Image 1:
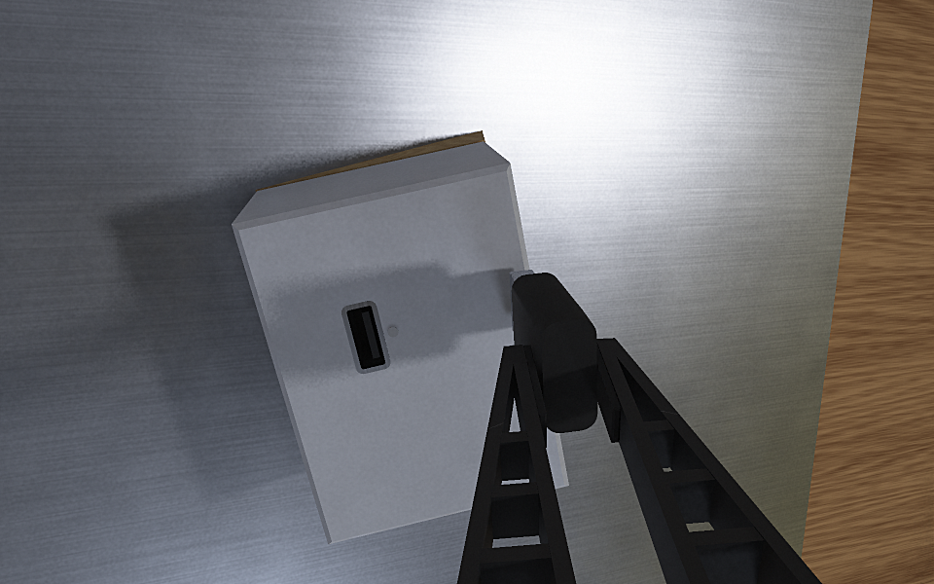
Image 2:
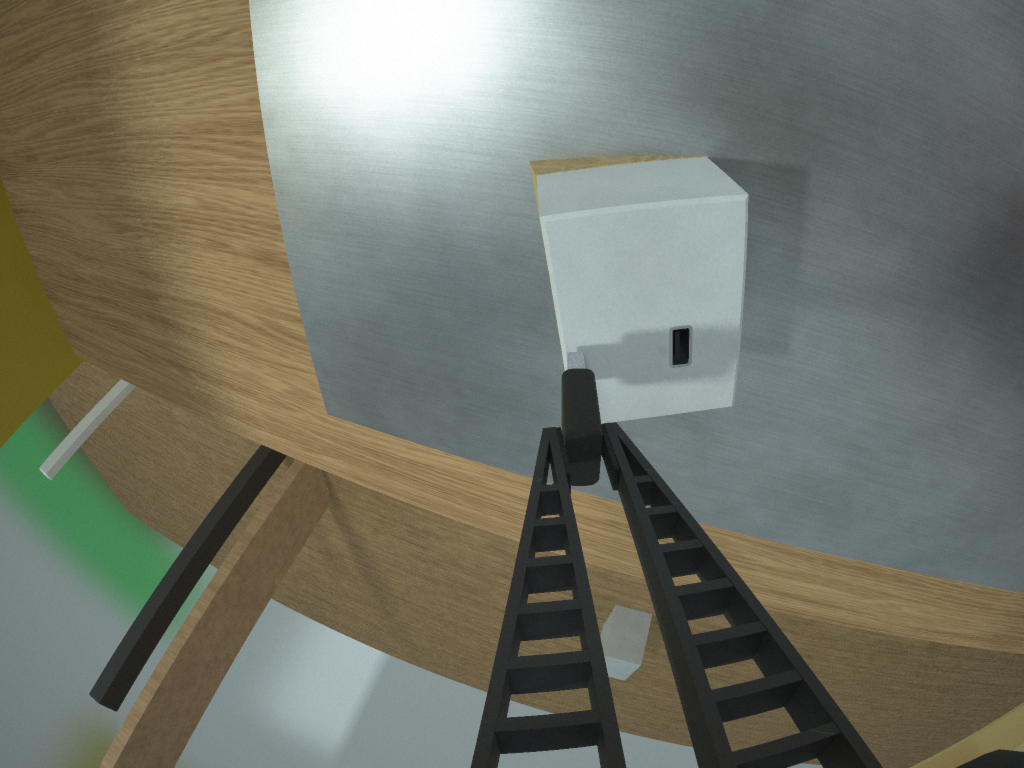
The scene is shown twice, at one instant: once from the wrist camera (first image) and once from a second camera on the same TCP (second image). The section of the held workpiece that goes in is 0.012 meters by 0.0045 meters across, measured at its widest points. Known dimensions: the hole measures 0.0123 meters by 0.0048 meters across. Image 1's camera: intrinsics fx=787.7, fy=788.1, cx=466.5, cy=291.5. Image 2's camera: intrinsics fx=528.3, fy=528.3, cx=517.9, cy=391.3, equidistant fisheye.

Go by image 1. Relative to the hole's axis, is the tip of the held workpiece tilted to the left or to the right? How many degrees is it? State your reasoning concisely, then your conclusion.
Tip at (522, 300)
30 mm back along its center line: (562, 364)
If it were straight, that would be at (558, 359)
The difference has a component of 2.4 px to the right
At about 6.47 px/mm, that's 2.4 / 6.47 = 0.4 mm
Its back end leans asin(0.4 / 30) = 1° that way, so its tip points to the left
Final answer: 1 degree left
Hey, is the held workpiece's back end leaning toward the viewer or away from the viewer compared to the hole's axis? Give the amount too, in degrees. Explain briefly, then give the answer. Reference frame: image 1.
If it were straight, the held workpiece would be seen about 21° from end-on
It's seen about 23° from end-on
Its back end leans 23 - 21 = 2° away from the viewer, so its tip points toward the viewer
Final answer: 2 degrees away
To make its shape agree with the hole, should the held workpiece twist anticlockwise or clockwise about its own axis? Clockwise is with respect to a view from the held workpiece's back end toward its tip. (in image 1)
Anticlockwise
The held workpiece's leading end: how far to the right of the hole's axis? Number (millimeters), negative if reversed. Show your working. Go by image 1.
Tip at (522, 300), hole at (366, 337)
Gap along the axis ≈ 2.4 mm
Pushed straight in, it lands at (519, 296)
Its miss has a component of 158.9 px to the right
Scale that way ≈ 5.21 px/mm
Offset = 158.9 / 5.21 = 30.5 mm
Final answer: 30.5
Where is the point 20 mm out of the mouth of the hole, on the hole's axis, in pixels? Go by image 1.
(366, 379)
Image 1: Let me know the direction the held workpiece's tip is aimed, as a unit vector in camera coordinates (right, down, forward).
[-0.14, -0.32, 0.94]
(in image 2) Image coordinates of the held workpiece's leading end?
(575, 369)
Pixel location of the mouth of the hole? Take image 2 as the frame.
(680, 347)
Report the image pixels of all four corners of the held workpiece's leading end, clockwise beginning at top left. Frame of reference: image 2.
(567, 351), (583, 351), (582, 386), (566, 386)
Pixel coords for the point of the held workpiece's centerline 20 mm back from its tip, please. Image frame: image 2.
(579, 416)
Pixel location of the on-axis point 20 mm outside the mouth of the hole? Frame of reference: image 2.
(698, 392)
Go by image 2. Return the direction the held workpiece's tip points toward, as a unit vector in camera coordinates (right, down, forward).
[0.03, -0.62, 0.79]
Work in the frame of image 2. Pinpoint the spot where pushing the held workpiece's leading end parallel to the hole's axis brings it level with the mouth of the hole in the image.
(574, 364)
